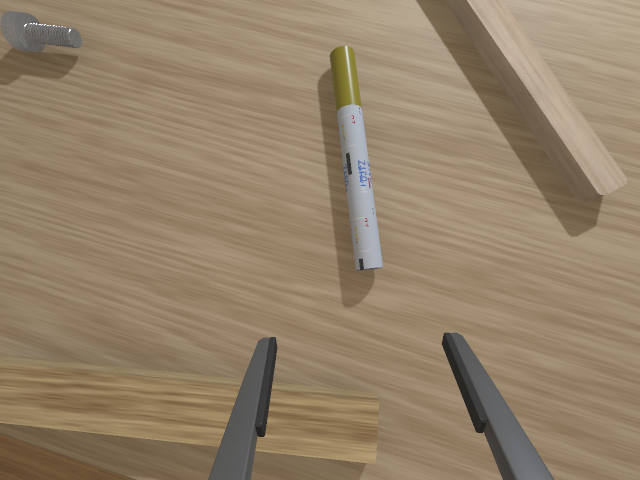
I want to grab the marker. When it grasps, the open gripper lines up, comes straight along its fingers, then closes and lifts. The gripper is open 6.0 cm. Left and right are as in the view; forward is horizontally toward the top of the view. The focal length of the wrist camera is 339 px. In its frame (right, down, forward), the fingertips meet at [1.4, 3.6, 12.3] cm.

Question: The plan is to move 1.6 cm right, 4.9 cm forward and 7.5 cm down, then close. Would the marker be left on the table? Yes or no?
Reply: No

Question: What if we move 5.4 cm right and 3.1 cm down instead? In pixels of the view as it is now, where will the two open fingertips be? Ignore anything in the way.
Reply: [407, 333] and [542, 329]

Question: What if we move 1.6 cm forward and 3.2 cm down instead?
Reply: [288, 296] and [417, 292]

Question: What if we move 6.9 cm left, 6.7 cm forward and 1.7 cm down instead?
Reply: [133, 181] and [265, 176]

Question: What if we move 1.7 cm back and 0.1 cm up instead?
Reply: [275, 391] and [445, 387]

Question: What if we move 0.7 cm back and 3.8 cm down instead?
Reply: [289, 346] and [416, 343]

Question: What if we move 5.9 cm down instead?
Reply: [293, 326] and [405, 323]

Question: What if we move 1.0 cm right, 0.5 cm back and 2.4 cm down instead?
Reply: [307, 345] and [446, 341]

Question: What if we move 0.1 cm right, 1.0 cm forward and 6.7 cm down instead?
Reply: [297, 307] and [403, 304]
